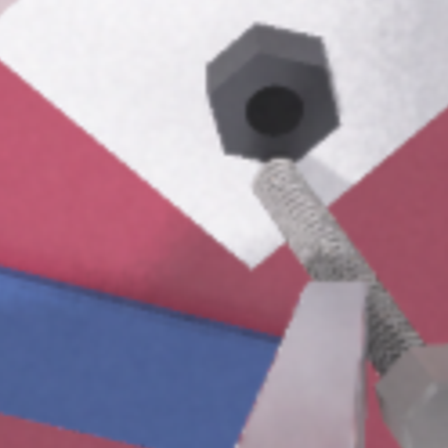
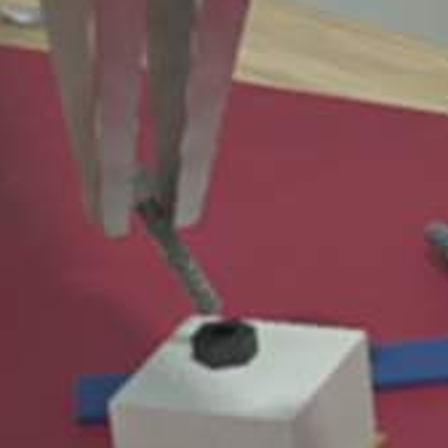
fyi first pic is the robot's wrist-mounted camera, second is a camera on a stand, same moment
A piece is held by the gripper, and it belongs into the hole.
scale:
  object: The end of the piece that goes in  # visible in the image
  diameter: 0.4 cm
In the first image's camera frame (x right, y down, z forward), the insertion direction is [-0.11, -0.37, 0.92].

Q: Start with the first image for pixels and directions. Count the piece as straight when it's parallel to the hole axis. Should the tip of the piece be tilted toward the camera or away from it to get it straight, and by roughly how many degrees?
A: Away from the camera, 7°
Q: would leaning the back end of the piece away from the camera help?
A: no
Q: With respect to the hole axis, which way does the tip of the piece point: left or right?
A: Left
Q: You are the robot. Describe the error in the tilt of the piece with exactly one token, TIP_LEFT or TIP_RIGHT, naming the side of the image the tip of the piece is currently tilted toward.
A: TIP_LEFT
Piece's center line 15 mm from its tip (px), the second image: (166, 238)
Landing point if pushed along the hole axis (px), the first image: (272, 164)
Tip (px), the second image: (211, 310)
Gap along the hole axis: 2 mm
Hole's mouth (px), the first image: (274, 111)
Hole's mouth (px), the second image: (223, 331)
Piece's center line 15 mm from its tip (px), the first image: (359, 299)
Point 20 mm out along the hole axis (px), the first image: (288, 267)
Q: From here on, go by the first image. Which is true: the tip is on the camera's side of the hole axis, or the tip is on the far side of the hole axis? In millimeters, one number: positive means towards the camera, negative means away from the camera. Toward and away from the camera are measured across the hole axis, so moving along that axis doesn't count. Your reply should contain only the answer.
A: -5
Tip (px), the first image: (273, 177)
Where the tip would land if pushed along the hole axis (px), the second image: (212, 320)
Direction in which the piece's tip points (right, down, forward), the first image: [-0.47, -0.41, 0.78]
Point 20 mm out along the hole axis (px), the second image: (210, 219)
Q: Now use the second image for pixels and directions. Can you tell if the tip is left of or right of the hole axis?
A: Left
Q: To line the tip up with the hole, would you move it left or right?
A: Right
